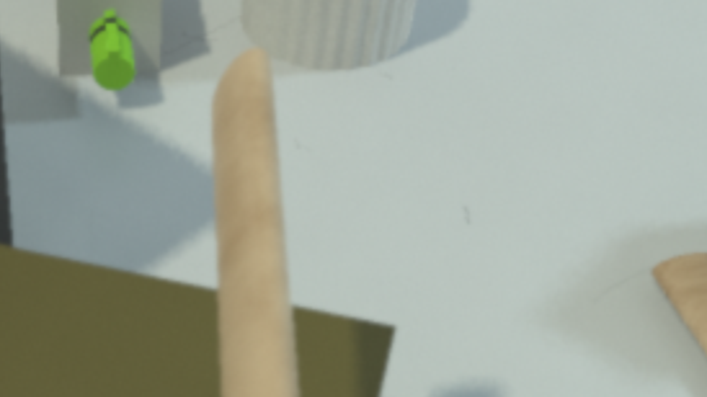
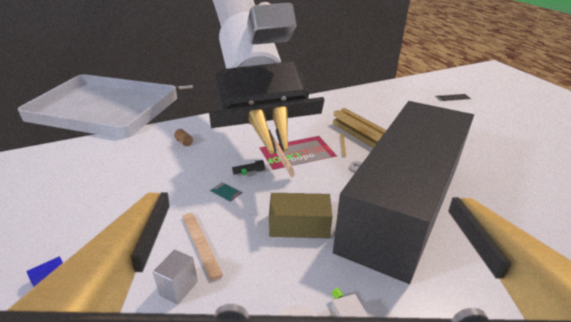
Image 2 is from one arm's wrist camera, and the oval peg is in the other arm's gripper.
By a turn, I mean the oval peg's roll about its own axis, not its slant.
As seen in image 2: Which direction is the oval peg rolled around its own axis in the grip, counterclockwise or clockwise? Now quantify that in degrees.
counterclockwise, 12°
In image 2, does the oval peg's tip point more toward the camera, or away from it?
toward
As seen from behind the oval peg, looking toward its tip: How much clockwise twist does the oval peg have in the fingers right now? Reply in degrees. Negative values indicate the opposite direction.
12
